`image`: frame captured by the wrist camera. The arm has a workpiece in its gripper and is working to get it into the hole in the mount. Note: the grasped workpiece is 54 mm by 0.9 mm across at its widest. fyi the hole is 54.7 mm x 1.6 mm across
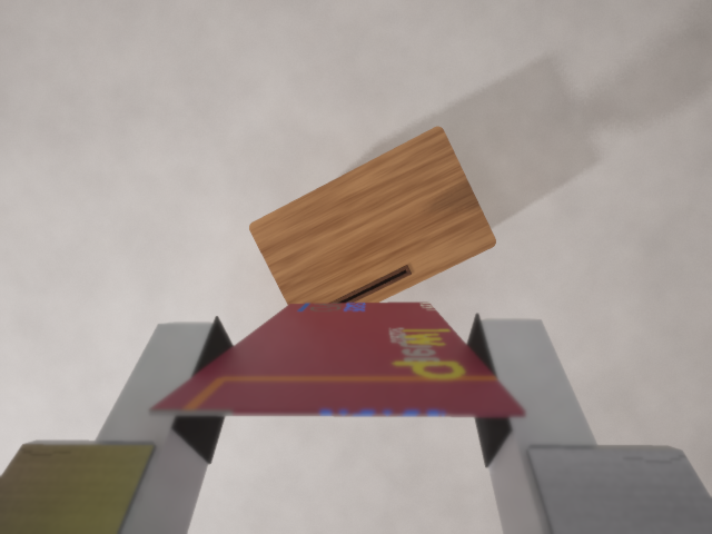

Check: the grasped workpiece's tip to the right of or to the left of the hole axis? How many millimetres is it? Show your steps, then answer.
Tip at (358, 303), hole at (357, 295)
Gap along the axis ≈ 39.4 mm
Pushed straight in, it lands at (362, 289)
Its miss has a component of 4.8 px right
Scale that way ≈ 1.99 px/mm
Offset = 4.8 / 1.99 = 2.4 mm
Answer: 2.4 mm right
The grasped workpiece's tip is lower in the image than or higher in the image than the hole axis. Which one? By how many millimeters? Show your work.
Tip at (358, 303), hole at (357, 295)
Gap along the axis ≈ 39.4 mm
Pushed straight in, it lands at (362, 289)
Its miss has a component of 5.6 px toward the top of the picture
Scale that way ≈ 1.97 px/mm
Offset = 5.6 / 1.97 = 2.8 mm
Answer: 2.8 mm higher
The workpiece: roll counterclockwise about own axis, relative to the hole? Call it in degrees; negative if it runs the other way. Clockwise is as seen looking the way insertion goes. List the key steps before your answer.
Across its tip, its midline runs from (293, 304) to (425, 302)
Matched to the hole, that would run from (300, 331) to (418, 274)
So it's rolled about 25° clockwise
Answer: -25
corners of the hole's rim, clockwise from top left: (310, 316), (404, 270), (406, 273), (311, 319)
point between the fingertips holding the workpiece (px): (347, 339)
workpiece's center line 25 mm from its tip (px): (355, 318)
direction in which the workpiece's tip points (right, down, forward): [0.05, -0.08, 1.00]
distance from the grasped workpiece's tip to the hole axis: 3.8 mm
